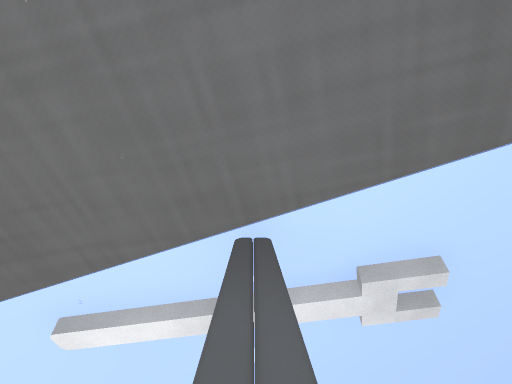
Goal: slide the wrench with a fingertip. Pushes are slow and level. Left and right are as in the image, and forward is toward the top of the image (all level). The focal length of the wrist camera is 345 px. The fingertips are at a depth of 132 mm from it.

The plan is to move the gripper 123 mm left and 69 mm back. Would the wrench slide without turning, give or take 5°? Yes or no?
Yes

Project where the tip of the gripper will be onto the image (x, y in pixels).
[7, 342]

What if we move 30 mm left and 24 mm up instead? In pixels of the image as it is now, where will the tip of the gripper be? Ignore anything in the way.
[162, 298]
